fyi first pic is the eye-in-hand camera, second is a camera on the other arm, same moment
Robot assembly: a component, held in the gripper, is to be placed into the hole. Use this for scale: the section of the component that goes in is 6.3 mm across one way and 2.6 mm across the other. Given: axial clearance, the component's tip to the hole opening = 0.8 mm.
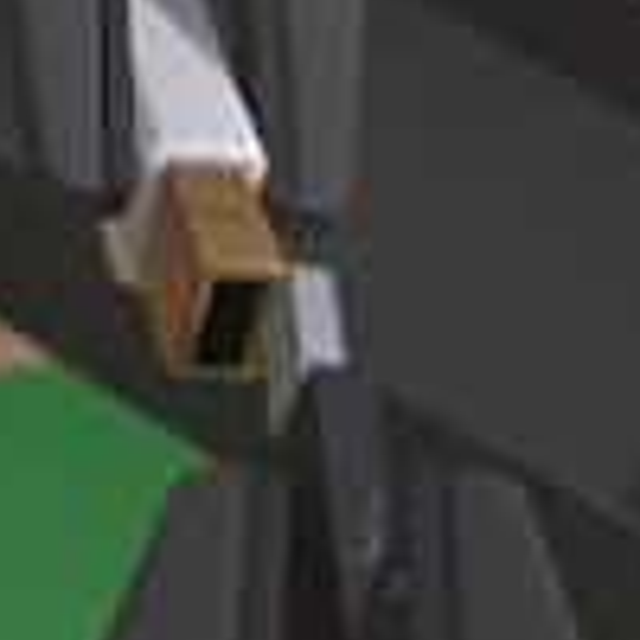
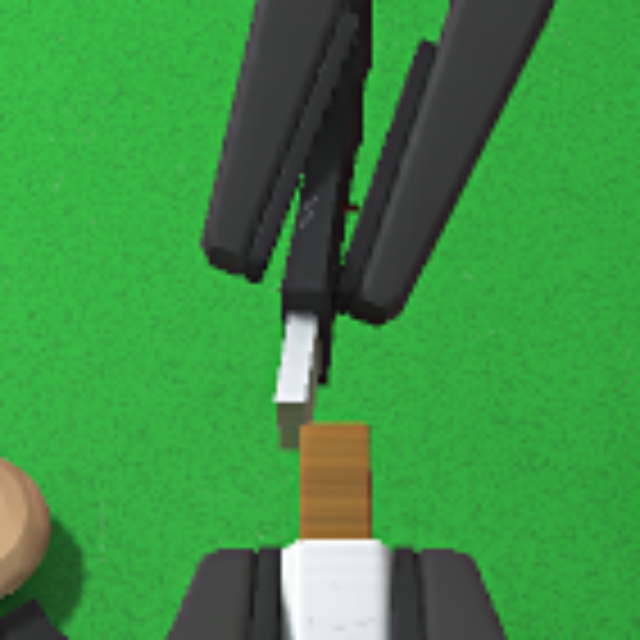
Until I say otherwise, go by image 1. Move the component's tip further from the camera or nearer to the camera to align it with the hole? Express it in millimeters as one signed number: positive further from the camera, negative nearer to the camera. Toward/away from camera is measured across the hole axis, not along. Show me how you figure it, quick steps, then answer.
Image 1: leading end at (295,300), hole at (227,324)
Image 2: leading end at (291,426), hole at (334,451)
Let g be the gap along the axis, d the offset away from image 1's camera, and s the offset to the right in image 1
s ≈ 4.6 mm
In image 1 it looks 0.0 mm out along the axis: 0.62 g + 0.78 d - 0.02 s = 0.0
In image 2 it looks 2.2 mm out along the axis: 0.84 g - 0.46 d + 0.27 s = 2.2
Solving: g = 0.8 mm, d = -0.5 mm
=> 0.5
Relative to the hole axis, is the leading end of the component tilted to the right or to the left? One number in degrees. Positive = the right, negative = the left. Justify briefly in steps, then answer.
Leading end at (295,300)
20 mm back along its center line: (325,537)
If it were straight, that would be at (375,495)
The difference has a component of 61.0 px to the left
At about 17.18 px/mm, that's 61.0 / 17.18 = 3.6 mm
Its back end leans asin(3.6 / 20) = 10° that way, so its leading end points to the right
=> 10
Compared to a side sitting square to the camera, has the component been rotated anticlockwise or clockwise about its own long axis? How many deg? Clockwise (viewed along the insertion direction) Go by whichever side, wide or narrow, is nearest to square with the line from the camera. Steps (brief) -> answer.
Across its leading end, its midline runs from (276,297) to (314,303)
Square to the camera, that would run from (275,303) to (315,298)
So it's rolled about 23° clockwise
=> 23 degrees clockwise
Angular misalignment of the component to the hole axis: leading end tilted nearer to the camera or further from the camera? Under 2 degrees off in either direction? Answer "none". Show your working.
Leading end at (295,300)
20 mm back along its center line: (325,537)
If it were straight, that would be at (375,495)
The difference has a component of 27.4 px further from the camera
At about 12.14 px/mm, that's 27.4 / 12.14 = 2.3 mm
Its back end leans asin(2.3 / 20) = 7° that way, so its leading end points nearer to the camera
=> nearer
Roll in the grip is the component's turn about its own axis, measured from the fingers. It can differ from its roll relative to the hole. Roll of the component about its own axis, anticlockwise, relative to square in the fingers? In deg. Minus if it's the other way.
-18
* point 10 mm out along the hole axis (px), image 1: (261,417)
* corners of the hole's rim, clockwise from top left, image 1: (214,277), (265,281), (241,368), (190,365)
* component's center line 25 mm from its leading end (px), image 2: (318,245)
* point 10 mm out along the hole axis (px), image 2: (333,359)
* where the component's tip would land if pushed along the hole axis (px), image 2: (291,434)
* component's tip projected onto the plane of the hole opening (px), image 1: (292,293)
